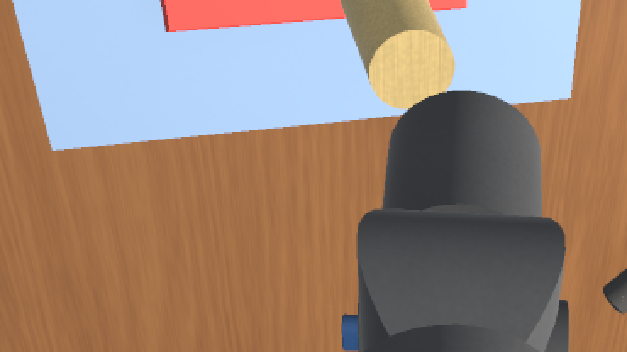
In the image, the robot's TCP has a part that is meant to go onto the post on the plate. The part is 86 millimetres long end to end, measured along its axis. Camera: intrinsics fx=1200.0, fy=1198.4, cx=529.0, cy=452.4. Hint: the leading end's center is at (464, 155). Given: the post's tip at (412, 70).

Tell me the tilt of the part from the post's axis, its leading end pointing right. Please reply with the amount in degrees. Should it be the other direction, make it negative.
15.4
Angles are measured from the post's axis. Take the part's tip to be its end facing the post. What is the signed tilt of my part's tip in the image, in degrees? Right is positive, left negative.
15.4°
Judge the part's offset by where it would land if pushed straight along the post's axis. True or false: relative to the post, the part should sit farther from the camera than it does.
False
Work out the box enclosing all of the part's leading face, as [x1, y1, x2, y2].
[389, 89, 540, 215]
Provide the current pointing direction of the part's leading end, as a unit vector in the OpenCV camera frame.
[-0.01, -0.77, 0.64]
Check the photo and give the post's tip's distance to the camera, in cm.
18.6 cm
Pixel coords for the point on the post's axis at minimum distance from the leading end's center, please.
(435, 127)
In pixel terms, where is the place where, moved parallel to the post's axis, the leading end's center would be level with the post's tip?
(440, 99)
